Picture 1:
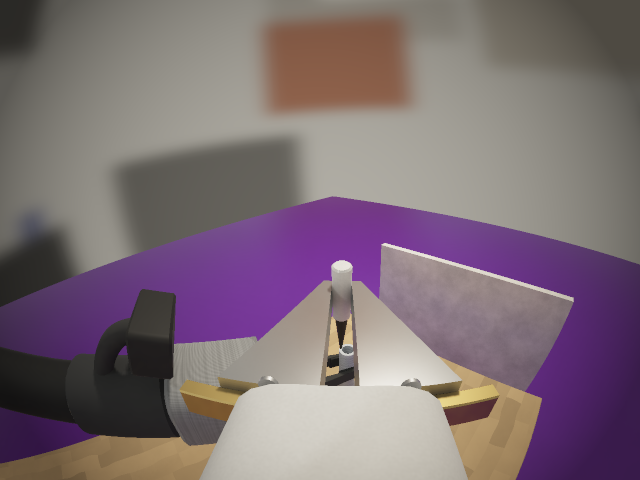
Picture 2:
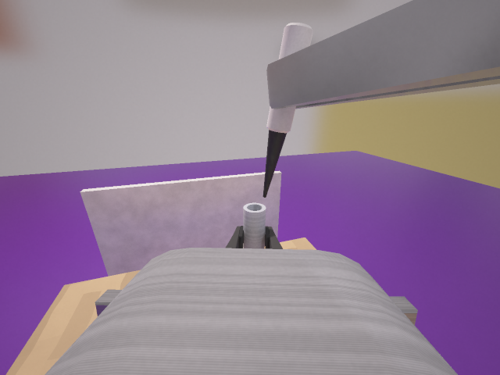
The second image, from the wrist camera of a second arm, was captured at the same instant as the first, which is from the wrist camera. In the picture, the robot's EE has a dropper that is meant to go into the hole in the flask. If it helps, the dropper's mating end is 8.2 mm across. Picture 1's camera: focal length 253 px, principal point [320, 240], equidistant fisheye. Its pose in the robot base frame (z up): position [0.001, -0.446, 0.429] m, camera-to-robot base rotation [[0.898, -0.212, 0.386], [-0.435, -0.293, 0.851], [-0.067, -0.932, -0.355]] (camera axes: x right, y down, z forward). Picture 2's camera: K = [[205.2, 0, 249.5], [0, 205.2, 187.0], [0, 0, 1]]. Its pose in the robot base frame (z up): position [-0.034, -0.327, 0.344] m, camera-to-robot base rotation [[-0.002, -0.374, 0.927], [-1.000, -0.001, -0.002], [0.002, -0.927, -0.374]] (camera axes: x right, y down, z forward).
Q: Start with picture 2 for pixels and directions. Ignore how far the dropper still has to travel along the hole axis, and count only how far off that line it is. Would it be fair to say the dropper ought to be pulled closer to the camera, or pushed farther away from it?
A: pushed
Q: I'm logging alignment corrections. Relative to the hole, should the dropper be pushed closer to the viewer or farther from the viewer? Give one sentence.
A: It should be pushed farther from the viewer.
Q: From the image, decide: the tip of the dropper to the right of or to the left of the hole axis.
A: Right
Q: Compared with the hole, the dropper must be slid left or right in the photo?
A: Left
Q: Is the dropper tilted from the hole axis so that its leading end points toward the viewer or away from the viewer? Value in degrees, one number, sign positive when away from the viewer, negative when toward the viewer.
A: 5
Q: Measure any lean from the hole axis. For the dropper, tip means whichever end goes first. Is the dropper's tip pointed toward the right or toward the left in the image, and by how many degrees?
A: Toward the left, 9°
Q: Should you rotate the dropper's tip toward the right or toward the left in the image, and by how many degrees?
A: Toward the right, 9°
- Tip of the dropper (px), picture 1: [340, 348]
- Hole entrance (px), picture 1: [347, 349]
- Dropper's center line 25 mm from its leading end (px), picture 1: [341, 325]
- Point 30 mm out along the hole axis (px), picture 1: [349, 318]
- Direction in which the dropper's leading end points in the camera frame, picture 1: [0.05, 0.87, 0.50]
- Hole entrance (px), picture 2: [254, 207]
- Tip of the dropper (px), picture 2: [264, 196]
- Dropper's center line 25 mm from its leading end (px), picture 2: [274, 149]
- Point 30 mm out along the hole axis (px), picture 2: [255, 155]
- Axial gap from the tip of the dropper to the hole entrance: 10 mm
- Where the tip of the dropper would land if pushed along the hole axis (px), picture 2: [263, 214]
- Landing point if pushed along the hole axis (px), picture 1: [340, 357]
